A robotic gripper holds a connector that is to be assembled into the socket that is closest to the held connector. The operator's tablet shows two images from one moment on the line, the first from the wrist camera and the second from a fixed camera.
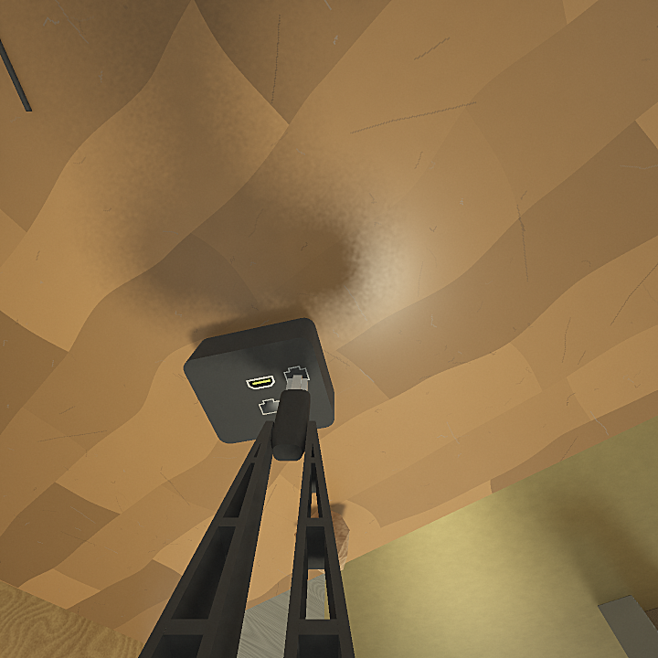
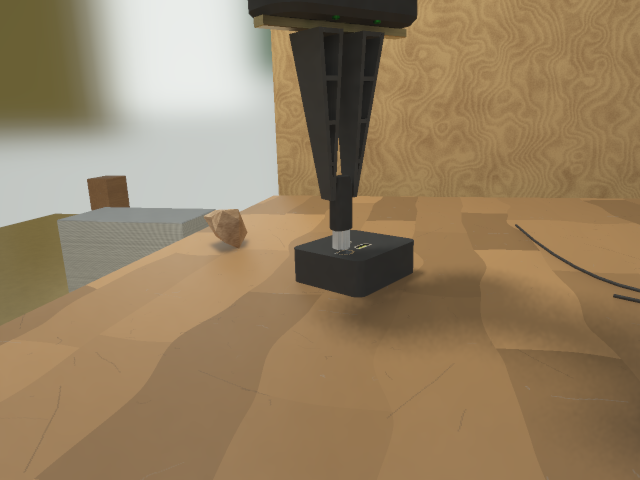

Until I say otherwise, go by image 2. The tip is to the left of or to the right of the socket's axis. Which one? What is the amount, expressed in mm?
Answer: left, 2 mm
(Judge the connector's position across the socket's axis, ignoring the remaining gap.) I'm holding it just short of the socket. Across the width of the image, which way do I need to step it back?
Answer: To the right.
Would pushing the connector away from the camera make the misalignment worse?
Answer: Yes
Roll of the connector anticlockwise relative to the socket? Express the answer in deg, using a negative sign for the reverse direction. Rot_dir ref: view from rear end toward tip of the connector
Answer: -14
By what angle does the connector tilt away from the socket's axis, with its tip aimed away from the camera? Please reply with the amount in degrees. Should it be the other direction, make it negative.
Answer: 2
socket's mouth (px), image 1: (296, 376)
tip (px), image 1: (298, 382)
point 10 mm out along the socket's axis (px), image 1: (294, 386)
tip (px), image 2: (341, 248)
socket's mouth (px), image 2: (344, 252)
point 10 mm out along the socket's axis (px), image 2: (344, 239)
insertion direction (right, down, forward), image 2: [0.03, 0.97, 0.24]
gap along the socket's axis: 3 mm
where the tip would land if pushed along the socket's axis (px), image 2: (341, 251)
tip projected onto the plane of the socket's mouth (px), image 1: (298, 379)
